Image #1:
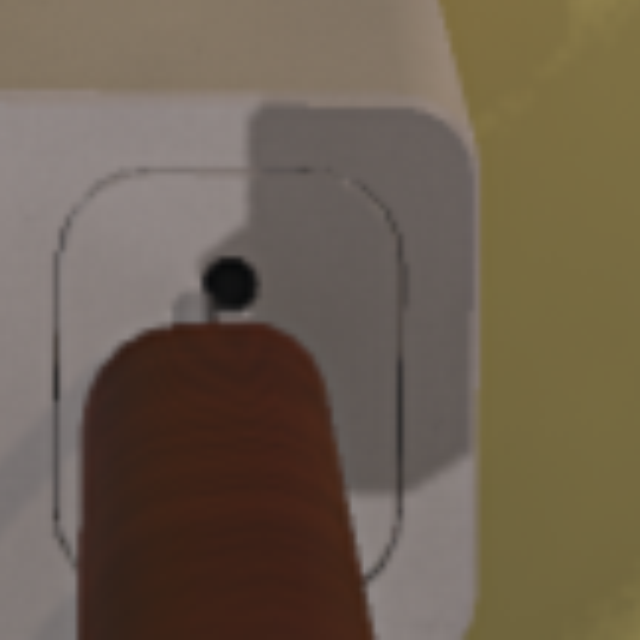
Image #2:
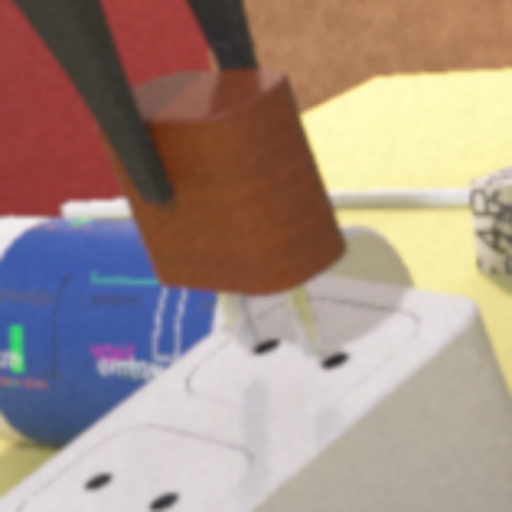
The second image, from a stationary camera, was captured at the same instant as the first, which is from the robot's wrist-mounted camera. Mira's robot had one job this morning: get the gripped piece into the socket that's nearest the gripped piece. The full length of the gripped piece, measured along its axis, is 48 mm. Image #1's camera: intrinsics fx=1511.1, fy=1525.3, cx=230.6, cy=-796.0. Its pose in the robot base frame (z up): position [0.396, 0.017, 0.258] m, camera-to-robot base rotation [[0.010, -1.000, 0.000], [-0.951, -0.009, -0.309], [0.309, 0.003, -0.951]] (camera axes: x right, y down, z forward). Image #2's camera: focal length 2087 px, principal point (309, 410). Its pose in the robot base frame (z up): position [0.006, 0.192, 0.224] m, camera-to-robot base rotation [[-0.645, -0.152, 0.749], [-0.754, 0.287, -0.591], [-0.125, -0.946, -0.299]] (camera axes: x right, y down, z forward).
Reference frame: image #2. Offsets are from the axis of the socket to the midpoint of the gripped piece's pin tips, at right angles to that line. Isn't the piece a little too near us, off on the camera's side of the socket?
Yes
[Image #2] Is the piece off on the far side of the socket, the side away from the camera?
No
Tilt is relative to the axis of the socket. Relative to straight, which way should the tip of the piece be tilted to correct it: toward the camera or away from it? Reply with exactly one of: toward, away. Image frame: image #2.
away
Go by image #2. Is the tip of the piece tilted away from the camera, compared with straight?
No
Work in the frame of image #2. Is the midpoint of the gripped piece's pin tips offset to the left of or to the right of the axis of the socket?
left
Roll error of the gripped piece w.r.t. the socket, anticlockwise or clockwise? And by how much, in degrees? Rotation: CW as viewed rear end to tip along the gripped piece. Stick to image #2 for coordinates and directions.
1° anticlockwise
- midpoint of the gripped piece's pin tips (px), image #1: (193, 417)
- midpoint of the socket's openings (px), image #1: (228, 387)
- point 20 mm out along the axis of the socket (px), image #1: (228, 580)
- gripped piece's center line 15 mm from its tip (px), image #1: (204, 556)
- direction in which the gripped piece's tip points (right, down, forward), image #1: [-0.08, 0.04, 1.00]
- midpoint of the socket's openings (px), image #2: (300, 353)
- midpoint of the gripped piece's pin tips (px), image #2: (282, 348)
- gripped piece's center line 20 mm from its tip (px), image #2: (244, 247)
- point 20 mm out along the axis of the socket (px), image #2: (259, 258)
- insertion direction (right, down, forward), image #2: [0.35, 0.81, 0.47]
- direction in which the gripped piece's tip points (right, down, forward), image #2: [0.32, 0.86, 0.40]
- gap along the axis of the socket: 3 mm
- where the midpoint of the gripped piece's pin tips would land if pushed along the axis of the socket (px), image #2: (288, 364)
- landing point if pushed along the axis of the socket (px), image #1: (194, 389)
